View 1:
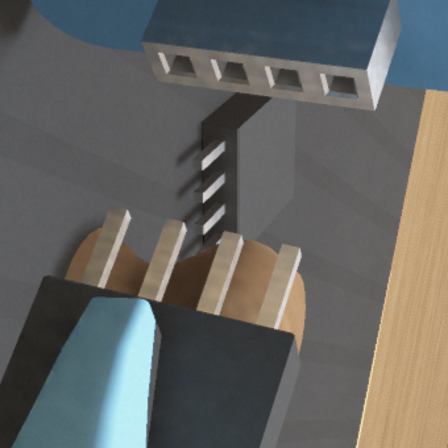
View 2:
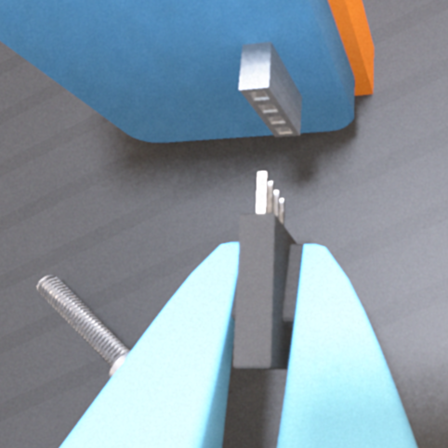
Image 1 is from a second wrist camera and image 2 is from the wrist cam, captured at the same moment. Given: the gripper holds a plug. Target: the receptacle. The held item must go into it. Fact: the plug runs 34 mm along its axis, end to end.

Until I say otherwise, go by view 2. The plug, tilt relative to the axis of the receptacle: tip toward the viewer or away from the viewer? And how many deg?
away, 1 degree

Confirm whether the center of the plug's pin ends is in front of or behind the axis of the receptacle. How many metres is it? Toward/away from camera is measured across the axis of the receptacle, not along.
in front, 0.0004 m

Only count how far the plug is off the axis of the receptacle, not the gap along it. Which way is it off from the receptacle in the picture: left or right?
Right

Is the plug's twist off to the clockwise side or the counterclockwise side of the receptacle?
clockwise
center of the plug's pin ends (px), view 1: (205, 230)
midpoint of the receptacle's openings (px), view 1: (257, 75)
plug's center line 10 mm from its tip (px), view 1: (167, 336)
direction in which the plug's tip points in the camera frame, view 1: [0.29, -0.89, 0.36]
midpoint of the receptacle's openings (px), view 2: (272, 114)
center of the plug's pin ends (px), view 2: (272, 187)
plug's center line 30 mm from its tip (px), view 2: (267, 345)
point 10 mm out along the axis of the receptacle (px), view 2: (269, 161)
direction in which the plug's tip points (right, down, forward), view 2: [0.00, -0.97, 0.25]
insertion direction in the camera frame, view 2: [0.03, -0.97, 0.24]
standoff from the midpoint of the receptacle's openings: 0.0156 m
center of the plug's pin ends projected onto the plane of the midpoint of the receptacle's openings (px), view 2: (276, 113)
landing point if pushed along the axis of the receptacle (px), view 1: (260, 83)
